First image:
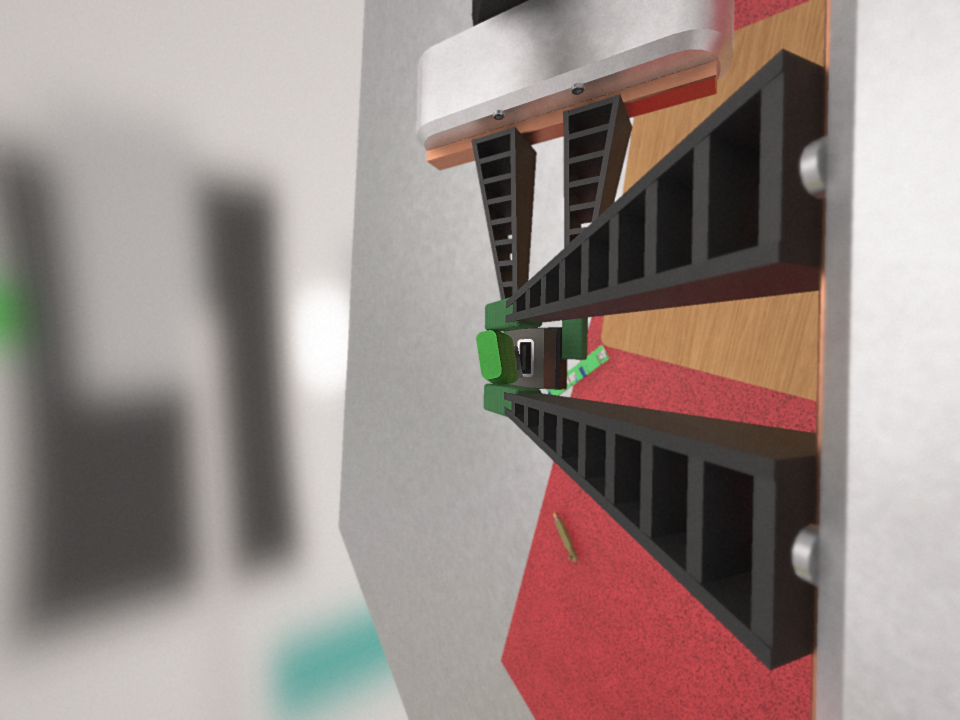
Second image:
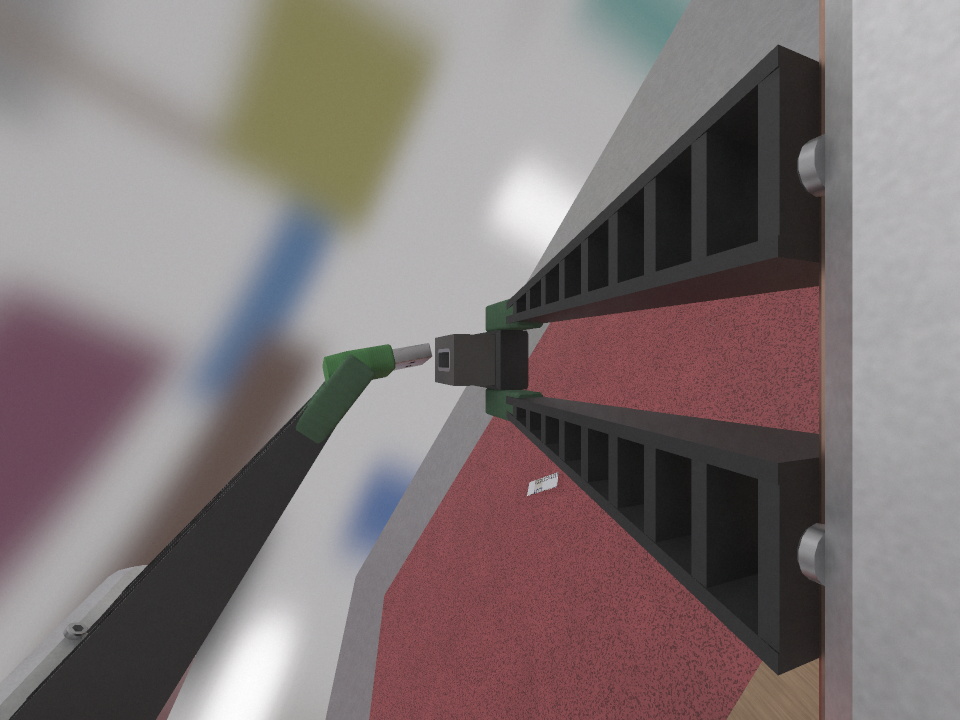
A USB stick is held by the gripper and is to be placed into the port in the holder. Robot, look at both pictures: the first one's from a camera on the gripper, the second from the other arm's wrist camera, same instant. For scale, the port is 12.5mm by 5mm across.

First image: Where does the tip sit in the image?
x=515, y=362
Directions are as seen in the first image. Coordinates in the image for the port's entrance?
x=525, y=357
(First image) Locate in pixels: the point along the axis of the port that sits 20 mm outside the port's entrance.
x=501, y=357
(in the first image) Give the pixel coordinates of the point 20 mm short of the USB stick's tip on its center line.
x=498, y=357
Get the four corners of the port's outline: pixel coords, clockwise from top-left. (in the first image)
x=519, y=342, x=531, y=341, x=531, y=374, x=519, y=373
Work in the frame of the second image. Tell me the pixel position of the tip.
x=425, y=354
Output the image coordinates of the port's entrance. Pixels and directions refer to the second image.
x=443, y=359
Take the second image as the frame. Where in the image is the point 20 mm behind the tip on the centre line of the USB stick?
x=362, y=365
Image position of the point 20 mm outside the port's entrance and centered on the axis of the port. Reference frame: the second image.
x=379, y=359
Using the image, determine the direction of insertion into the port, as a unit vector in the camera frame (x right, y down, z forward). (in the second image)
[0.94, 0.00, 0.35]
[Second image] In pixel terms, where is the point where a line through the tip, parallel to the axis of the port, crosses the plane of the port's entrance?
x=442, y=354
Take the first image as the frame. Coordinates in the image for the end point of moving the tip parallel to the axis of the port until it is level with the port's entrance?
x=521, y=362
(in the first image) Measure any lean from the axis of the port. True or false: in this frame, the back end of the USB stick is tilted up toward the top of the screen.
True
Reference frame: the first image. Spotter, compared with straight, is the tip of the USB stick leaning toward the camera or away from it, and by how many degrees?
Away from the camera, 11°
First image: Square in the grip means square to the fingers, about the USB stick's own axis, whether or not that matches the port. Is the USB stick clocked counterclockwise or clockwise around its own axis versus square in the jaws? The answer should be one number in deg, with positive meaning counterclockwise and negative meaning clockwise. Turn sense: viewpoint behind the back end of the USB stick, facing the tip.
12
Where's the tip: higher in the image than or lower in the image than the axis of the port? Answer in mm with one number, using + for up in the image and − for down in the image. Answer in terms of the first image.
-1.9
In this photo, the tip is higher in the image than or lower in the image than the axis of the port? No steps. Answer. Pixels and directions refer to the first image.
Lower
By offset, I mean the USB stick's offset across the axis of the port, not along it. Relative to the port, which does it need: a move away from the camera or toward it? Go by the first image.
toward
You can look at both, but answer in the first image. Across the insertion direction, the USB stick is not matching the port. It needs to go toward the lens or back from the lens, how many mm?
Toward the lens, 1.9 mm.
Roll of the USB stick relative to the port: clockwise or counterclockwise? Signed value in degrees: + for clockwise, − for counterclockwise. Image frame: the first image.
-12
